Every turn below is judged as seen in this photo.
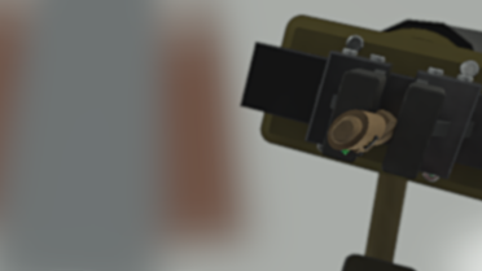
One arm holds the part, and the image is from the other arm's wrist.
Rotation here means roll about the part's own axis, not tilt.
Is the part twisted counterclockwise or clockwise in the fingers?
Clockwise
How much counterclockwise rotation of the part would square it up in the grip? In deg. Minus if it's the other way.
31.1
